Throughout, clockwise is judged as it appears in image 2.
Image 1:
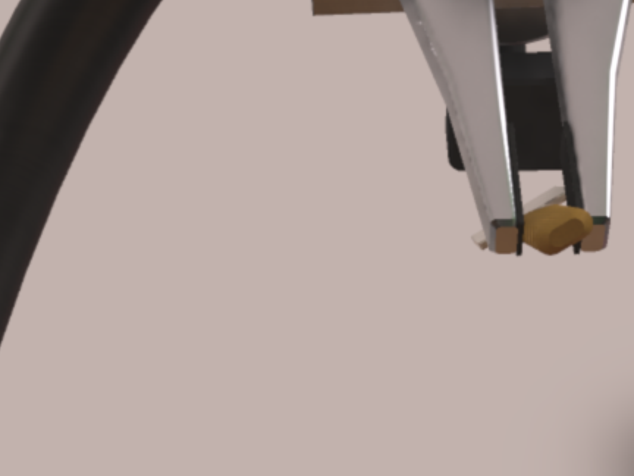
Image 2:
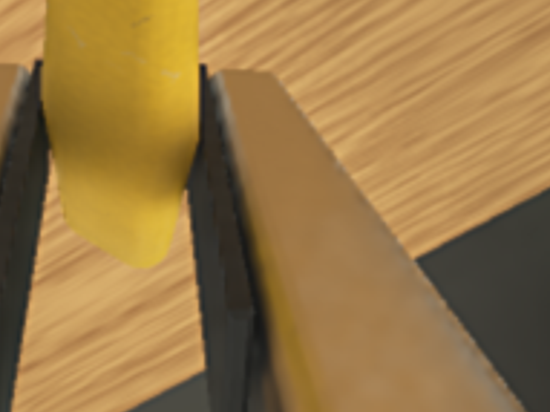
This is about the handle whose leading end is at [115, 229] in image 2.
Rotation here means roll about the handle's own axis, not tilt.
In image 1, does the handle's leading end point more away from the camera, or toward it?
toward

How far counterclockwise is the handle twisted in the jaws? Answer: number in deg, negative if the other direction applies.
-30
